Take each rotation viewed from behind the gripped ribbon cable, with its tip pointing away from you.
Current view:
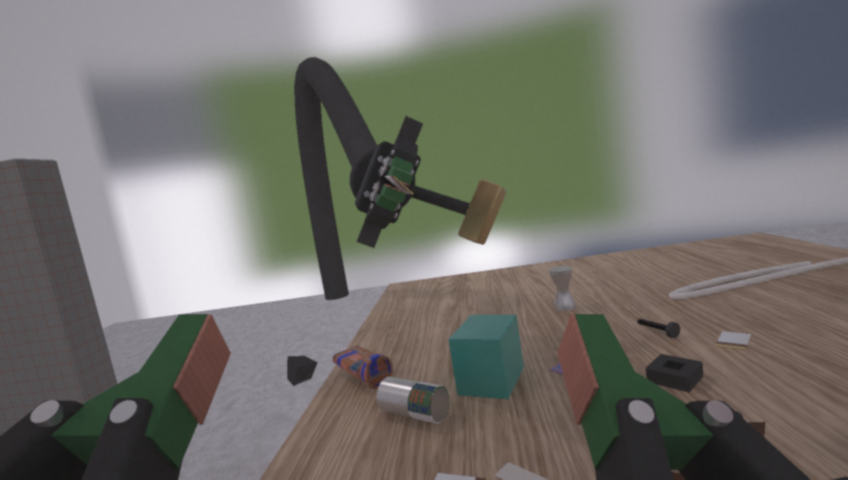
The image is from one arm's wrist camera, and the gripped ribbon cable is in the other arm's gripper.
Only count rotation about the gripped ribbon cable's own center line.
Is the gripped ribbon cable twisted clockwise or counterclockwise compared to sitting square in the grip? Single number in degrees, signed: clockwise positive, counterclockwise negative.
-19.7
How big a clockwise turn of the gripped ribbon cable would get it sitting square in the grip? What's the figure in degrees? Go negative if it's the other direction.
+19.7
